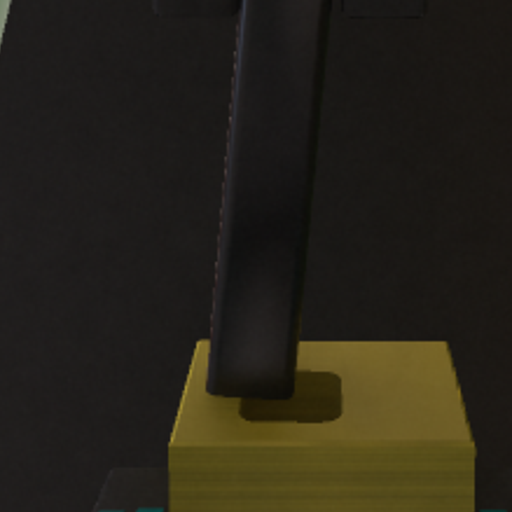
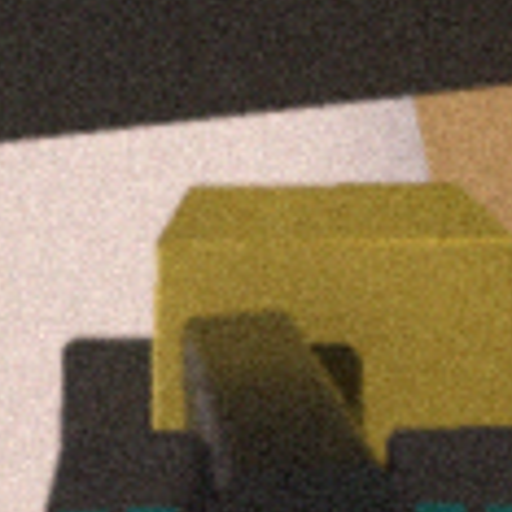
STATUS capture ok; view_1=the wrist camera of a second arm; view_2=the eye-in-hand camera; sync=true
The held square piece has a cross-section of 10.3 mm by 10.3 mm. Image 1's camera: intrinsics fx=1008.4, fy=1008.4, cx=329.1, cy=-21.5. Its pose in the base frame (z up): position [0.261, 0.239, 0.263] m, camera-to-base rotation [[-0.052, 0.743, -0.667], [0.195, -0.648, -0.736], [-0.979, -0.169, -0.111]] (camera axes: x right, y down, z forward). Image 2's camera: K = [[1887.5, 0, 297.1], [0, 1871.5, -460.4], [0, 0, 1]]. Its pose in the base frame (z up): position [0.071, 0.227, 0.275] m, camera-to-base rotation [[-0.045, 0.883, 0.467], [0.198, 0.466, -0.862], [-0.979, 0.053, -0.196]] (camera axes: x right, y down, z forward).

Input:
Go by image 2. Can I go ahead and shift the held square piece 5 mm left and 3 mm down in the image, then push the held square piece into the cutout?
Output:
No. That move goes the wrong way. Swing the held square piece's back end 5 degrees left, pivoting on its tip. Turn it 3 degrees clockwise, as seen from its back end. Move the held square piece 5 mm right and 3 mm down in the image. Then guide it straight in.
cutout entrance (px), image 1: [291, 395]
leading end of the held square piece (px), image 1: [250, 376]
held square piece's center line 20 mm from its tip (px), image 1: [265, 215]
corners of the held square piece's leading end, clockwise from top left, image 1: [209, 353], [292, 358], [294, 401], [204, 395]
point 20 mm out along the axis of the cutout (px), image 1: [292, 229]
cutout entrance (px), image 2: [298, 413]
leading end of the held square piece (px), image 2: [240, 374]
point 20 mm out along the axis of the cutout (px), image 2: [299, 464]
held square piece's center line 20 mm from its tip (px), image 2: [257, 419]
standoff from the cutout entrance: 1 mm
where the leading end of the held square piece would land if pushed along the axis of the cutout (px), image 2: [240, 373]
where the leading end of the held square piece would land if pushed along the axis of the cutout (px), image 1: [250, 381]
